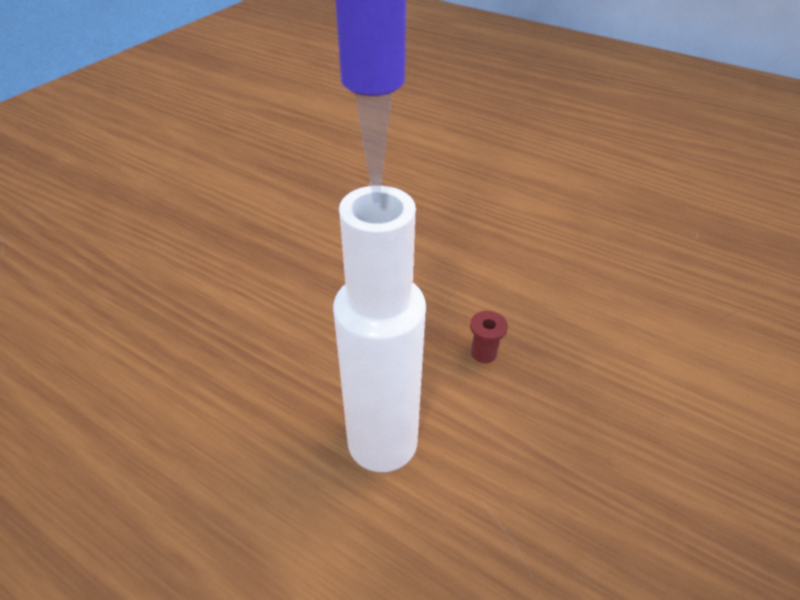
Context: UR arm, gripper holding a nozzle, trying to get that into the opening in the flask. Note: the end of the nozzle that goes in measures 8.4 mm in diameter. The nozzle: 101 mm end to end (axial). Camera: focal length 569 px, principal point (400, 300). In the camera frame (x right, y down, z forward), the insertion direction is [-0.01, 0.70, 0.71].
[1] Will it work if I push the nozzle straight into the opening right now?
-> Yes. It's lined up and straight, so slide it straight in.
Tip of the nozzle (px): (376, 201)
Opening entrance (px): (377, 207)
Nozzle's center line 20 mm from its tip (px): (374, 129)
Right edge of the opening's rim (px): (404, 207)
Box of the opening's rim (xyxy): [350, 192, 403, 224]
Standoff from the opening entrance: 0.0014 m
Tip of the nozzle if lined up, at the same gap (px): (377, 203)
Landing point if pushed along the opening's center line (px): (376, 205)
